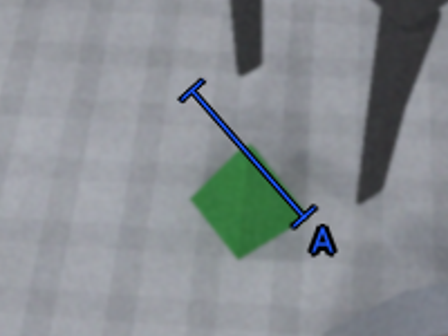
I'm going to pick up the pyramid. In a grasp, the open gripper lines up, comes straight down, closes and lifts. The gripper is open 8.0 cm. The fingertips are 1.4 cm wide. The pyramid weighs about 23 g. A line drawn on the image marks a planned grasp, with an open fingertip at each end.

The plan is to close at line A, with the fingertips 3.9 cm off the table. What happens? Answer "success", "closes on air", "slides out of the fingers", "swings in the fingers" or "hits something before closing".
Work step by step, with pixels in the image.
Open fingertips: (191, 90) and (303, 217)
Way in: clear.
The fingers overlap it by 0.3 cm from their tips.
Width at the pads: 0.8 cm
Once gripped, the pads press on it about 20° from head-on.
Weight: about 23 g
Center of mass: (248, 192), 0.0 cm horizontally from the middle of where it's gripped
The pads can hold that.
Answer: success
